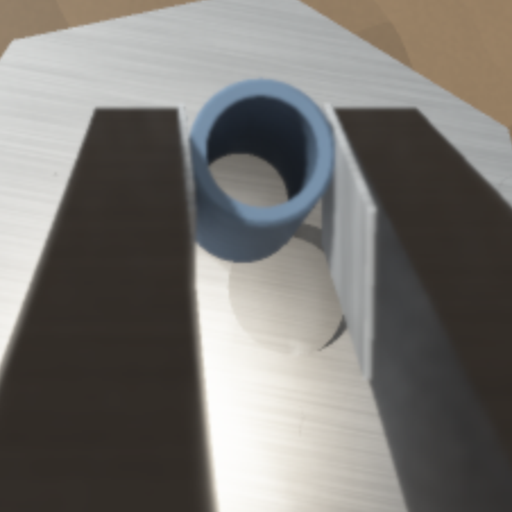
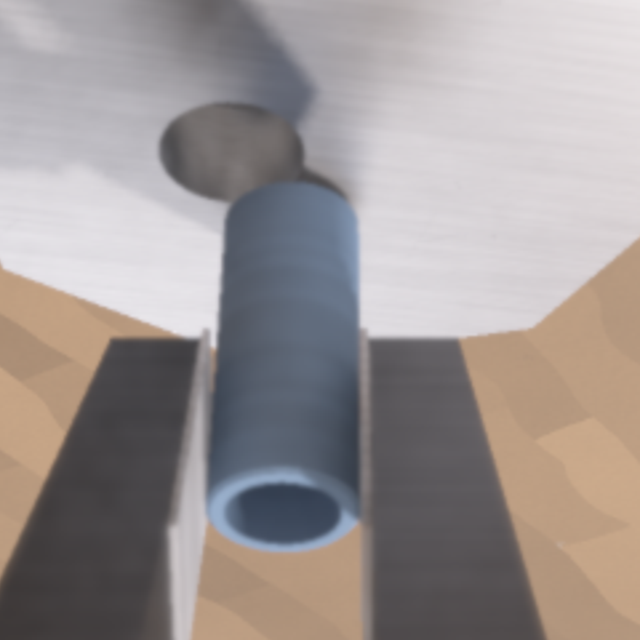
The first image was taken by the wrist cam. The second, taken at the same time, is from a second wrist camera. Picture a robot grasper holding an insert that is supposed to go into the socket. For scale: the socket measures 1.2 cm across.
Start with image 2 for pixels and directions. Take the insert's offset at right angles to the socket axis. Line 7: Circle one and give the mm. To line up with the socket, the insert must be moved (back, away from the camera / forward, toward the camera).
Forward, toward the camera, 7.5 mm
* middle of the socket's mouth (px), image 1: x=293, y=287
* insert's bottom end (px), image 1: x=241, y=200
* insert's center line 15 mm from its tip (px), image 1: x=251, y=175
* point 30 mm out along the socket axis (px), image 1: x=328, y=252
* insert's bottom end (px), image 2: x=291, y=227
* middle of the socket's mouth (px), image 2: x=231, y=153
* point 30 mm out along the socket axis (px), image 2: x=211, y=469
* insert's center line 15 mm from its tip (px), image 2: x=287, y=373
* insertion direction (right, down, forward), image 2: [0.00, -0.71, 0.70]
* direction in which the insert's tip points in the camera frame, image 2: [0.00, -0.71, 0.70]
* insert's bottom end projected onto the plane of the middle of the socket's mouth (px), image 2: x=291, y=217
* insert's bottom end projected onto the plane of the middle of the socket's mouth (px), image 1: x=240, y=202

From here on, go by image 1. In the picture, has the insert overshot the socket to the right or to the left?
It has overshot to the left.

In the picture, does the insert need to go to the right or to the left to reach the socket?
It needs to go to the right.
